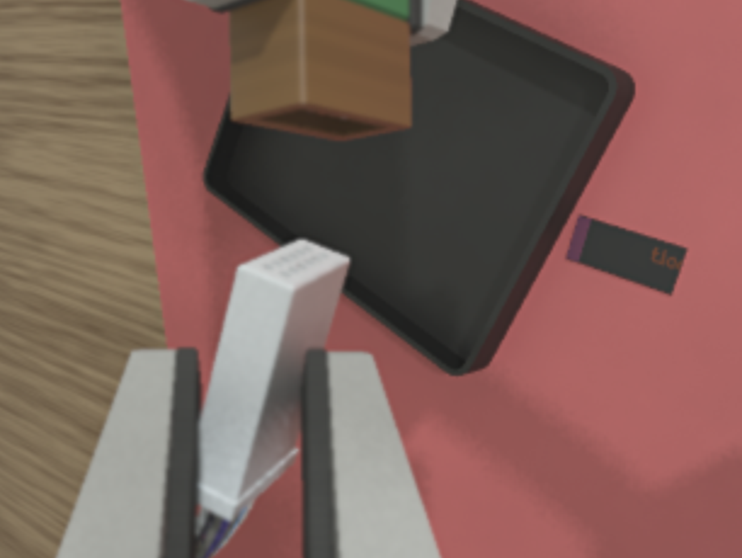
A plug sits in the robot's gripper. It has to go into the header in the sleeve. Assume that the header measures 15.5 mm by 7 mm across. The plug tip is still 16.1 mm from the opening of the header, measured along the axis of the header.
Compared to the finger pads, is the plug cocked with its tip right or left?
right
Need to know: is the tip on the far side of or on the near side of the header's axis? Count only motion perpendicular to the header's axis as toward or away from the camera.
near side
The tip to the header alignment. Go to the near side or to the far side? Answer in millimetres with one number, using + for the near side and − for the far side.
-6.3
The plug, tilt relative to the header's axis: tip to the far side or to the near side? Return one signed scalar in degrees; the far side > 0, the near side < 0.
-23
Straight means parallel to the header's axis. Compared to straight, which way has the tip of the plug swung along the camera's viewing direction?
Toward the camera
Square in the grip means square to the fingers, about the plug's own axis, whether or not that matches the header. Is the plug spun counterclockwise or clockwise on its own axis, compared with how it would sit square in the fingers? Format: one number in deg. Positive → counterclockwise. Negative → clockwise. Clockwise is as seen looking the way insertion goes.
28
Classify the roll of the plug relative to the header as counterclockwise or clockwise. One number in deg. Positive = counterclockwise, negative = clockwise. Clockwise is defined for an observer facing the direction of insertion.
-19
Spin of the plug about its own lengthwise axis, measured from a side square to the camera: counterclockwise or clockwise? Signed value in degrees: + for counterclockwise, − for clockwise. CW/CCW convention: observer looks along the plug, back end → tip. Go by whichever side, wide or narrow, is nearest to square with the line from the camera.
21
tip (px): [297, 261]
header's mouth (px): [323, 123]
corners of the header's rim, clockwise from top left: [254, 119], [301, 108], [389, 127], [342, 136]
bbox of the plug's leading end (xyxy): [238, 238, 350, 287]
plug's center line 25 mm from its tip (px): [245, 454]
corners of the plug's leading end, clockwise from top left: [238, 264], [300, 238], [350, 257], [294, 287]
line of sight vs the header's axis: 78°
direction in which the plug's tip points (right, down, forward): [0.23, -0.90, -0.37]
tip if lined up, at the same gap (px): [326, 263]
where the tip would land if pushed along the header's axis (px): [294, 112]
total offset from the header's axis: 7.1 mm
